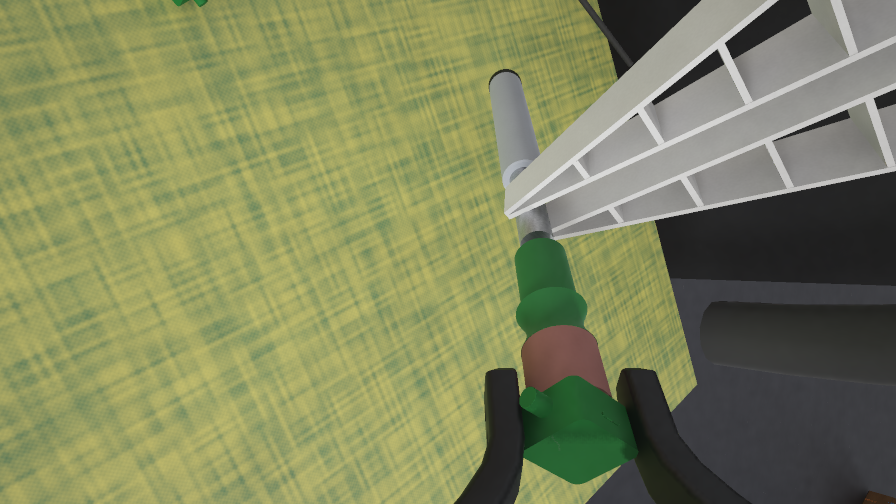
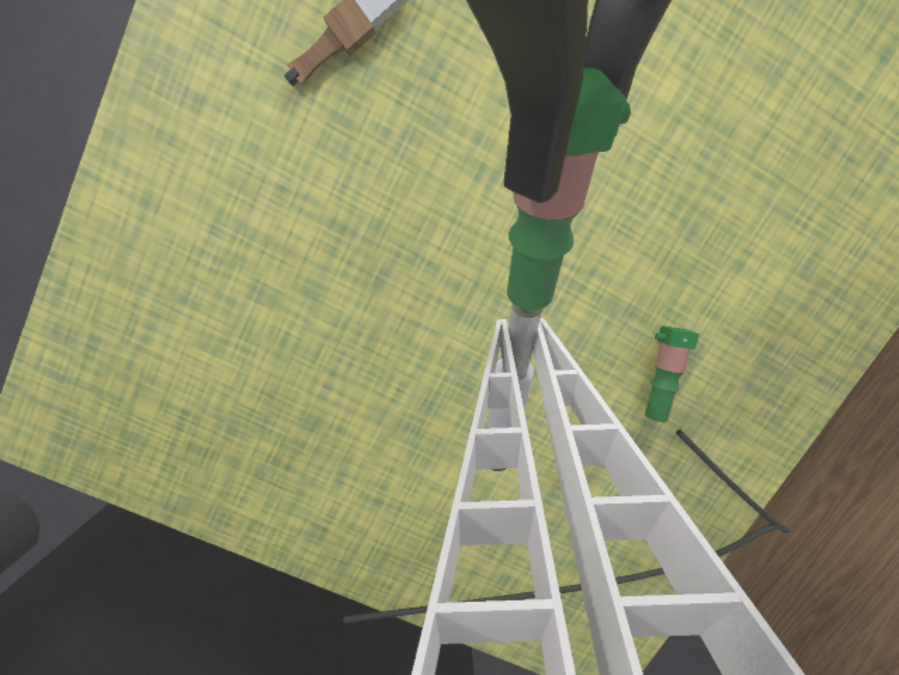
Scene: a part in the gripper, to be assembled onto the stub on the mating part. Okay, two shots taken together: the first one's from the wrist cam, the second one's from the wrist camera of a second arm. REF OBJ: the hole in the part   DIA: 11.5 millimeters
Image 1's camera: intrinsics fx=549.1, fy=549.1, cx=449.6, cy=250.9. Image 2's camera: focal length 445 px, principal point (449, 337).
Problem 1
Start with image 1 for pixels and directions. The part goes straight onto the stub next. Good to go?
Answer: Yes. It's lined up and straight, so guide it straight on.
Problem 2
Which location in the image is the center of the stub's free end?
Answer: (537, 244)
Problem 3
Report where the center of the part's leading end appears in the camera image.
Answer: (540, 257)
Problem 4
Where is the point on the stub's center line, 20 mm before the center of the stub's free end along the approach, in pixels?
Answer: (546, 288)
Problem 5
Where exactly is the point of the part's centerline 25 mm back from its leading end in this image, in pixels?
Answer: (552, 316)
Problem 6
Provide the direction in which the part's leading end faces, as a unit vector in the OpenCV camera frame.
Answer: [0.00, -0.62, 0.78]
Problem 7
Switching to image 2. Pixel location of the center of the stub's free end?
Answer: (527, 306)
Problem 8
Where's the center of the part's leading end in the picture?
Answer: (529, 293)
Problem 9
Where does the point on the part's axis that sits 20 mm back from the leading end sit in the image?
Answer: (539, 246)
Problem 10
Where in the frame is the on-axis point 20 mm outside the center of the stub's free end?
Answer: (535, 262)
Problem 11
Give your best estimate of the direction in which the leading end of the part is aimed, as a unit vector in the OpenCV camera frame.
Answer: [0.00, 0.62, 0.79]
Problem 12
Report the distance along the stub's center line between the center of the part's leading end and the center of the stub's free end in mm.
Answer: 6.3 mm
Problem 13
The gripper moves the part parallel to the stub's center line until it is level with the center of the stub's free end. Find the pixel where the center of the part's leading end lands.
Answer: (527, 306)
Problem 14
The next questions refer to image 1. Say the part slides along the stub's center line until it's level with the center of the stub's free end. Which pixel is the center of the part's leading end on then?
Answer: (537, 244)
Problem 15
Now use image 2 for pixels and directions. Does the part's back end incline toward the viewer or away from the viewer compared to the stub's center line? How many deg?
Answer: 0°
